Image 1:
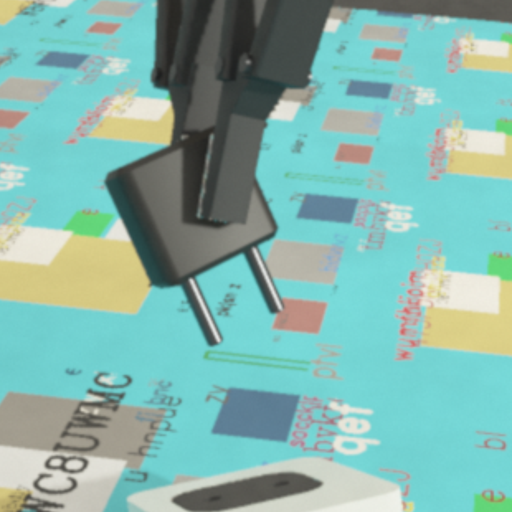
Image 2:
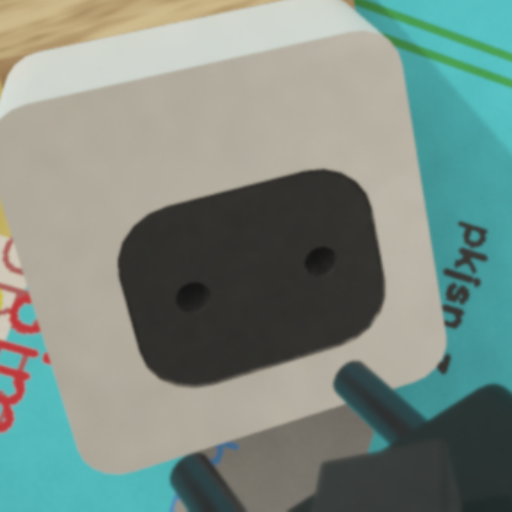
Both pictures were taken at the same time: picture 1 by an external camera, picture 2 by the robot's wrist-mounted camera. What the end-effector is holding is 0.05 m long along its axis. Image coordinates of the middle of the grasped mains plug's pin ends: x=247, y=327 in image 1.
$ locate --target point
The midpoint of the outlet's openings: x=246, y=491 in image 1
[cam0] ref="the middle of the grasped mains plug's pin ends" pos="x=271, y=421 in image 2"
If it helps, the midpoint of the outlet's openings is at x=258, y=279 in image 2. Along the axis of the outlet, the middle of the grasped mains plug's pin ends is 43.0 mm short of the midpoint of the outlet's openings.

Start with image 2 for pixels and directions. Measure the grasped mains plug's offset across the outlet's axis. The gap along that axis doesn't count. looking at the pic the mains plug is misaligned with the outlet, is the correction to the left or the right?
to the right

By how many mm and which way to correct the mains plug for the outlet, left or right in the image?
3 mm right

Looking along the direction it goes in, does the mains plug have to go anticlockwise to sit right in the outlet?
No

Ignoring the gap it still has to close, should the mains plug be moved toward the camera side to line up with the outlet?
No

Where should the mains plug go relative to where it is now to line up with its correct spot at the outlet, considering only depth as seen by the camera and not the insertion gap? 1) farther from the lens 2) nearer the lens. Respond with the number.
1

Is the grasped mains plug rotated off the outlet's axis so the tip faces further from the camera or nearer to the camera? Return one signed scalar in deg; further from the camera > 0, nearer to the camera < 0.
-4

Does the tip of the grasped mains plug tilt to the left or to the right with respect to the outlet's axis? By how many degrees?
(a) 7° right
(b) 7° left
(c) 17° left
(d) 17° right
c

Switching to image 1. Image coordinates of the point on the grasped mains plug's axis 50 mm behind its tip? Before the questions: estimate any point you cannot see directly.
x=166, y=148

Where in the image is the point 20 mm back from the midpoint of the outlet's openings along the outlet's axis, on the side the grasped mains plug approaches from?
x=237, y=415

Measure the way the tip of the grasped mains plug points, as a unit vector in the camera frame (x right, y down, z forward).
[0.40, 0.91, 0.13]

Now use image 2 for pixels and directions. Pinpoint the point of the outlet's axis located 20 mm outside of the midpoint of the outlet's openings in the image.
x=280, y=348

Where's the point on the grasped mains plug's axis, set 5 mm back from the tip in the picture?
x=293, y=446

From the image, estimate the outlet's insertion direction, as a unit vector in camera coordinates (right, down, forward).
[-0.31, -0.26, 0.91]

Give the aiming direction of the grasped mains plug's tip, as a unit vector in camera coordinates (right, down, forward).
[-0.58, -0.24, 0.78]

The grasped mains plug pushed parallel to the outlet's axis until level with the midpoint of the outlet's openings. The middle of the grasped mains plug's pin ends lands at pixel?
x=225, y=249

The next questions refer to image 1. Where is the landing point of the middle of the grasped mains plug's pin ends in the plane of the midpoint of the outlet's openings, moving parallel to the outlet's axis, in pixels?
x=267, y=492

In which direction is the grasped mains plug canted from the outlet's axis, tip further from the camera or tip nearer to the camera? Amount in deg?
further, 3°
